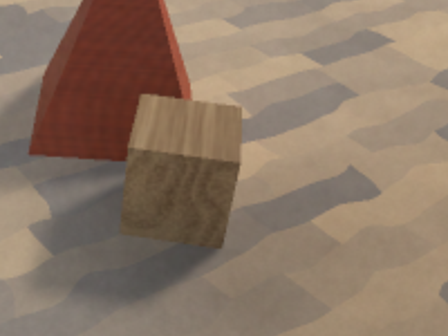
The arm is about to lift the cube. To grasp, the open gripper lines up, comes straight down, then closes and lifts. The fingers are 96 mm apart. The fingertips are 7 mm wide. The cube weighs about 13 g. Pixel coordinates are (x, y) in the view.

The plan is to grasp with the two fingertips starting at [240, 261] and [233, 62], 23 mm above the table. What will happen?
It's held firmly, and lifts cleanly.
